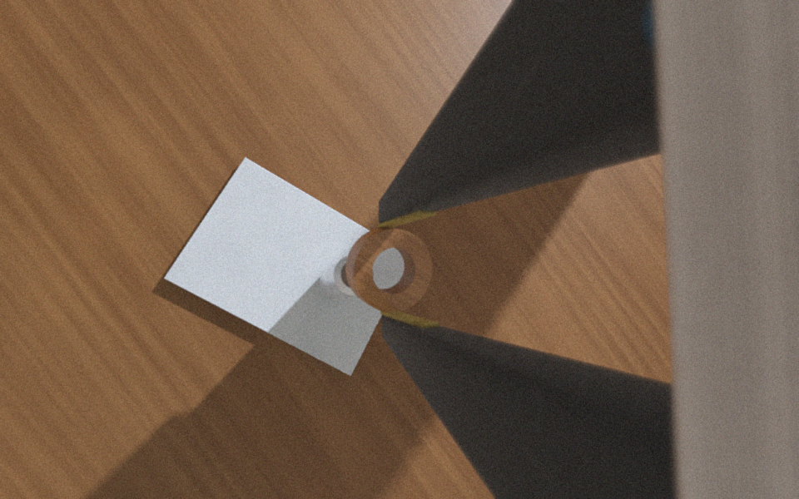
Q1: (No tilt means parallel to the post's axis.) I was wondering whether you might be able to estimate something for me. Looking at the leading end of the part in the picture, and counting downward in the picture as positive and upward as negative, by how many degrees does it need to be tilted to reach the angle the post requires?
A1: +13°
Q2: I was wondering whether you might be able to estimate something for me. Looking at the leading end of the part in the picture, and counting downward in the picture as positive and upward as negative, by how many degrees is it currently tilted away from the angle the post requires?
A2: -13°
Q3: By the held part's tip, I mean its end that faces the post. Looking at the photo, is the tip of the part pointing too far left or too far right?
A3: It's pointing too far left.
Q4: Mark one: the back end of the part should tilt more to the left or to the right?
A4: left
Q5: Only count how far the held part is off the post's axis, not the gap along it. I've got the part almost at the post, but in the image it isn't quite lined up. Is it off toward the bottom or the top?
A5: top
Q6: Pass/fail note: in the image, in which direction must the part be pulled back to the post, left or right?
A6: Left
